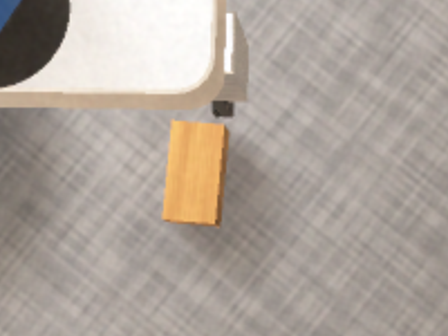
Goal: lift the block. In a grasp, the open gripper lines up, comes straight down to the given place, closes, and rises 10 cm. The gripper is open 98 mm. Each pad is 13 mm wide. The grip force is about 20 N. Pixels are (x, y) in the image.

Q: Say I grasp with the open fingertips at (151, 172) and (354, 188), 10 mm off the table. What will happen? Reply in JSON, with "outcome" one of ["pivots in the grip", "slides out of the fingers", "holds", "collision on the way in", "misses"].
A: {"outcome": "holds"}
